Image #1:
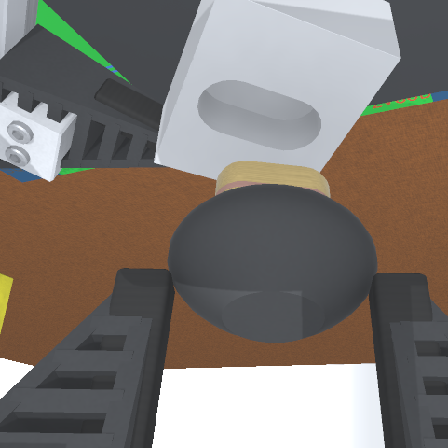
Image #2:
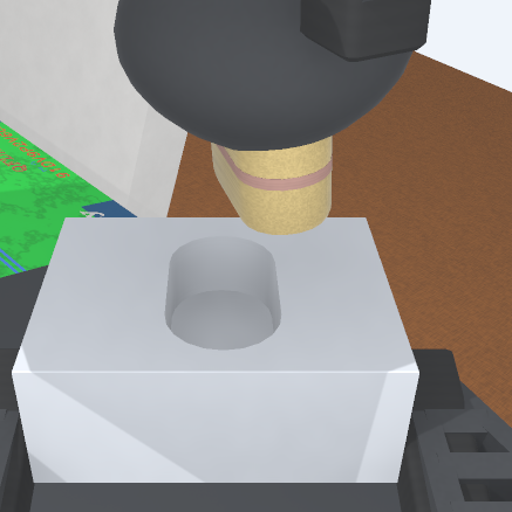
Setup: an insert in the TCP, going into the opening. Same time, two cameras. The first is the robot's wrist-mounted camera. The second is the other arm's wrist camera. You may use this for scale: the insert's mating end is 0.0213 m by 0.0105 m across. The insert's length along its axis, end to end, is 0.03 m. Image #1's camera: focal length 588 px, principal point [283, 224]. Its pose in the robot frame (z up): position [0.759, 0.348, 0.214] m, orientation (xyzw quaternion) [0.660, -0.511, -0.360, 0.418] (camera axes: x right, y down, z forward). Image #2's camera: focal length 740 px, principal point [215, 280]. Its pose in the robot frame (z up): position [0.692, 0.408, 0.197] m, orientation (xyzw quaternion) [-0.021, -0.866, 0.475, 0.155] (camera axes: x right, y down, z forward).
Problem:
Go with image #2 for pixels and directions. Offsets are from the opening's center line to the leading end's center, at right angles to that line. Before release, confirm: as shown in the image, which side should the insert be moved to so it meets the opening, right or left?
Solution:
Left
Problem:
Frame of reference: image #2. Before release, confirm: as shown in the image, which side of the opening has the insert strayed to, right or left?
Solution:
Right
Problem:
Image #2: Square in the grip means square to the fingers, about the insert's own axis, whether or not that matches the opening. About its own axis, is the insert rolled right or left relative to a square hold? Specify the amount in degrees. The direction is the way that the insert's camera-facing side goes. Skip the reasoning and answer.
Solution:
Left, 7°
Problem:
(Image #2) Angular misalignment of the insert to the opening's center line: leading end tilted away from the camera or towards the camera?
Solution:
Away
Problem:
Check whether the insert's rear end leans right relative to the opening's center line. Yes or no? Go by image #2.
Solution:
No
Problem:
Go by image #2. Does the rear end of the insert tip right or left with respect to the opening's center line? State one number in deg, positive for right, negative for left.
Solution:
-5
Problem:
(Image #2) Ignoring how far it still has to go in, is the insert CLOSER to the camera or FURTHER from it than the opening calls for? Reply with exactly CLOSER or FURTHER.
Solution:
FURTHER
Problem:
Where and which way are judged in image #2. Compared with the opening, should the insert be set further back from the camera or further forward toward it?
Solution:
Further forward
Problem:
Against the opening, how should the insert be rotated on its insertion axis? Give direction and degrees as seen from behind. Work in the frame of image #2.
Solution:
Clockwise 15°
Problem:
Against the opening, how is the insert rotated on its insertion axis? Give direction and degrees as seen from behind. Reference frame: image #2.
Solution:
Anticlockwise 15°
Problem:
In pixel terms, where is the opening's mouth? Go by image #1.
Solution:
[260, 117]
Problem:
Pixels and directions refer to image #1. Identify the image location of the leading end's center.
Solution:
[273, 183]
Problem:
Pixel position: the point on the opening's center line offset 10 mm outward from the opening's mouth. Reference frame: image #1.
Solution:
[259, 155]
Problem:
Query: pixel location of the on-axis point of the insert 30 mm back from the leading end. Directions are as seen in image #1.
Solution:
[273, 316]
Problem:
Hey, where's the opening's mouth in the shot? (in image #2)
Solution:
[222, 286]
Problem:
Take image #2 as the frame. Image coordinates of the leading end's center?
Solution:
[269, 191]
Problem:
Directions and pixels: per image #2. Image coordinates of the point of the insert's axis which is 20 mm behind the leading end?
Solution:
[260, 21]
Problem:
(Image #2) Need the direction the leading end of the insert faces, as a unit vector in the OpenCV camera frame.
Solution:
[0.09, 0.81, 0.58]
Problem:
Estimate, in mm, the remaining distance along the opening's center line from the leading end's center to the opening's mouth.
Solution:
10 mm
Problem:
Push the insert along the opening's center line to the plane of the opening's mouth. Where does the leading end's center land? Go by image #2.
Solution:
[266, 264]
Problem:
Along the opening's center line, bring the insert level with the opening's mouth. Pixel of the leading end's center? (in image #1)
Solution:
[273, 144]
